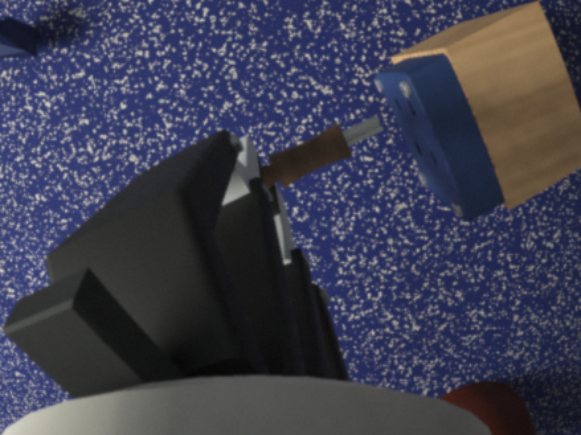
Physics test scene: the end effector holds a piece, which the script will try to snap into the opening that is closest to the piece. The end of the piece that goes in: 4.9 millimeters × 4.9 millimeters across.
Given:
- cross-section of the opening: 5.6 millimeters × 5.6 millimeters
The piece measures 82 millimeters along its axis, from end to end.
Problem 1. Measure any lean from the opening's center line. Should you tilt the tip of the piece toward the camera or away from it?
toward
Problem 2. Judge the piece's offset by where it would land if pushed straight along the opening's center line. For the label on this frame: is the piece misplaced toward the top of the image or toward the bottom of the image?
Top
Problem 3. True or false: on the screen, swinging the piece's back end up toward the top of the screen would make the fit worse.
True
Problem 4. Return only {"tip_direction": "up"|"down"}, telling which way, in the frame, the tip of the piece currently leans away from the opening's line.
{"tip_direction": "down"}
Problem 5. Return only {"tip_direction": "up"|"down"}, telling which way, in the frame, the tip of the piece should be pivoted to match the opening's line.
{"tip_direction": "up"}
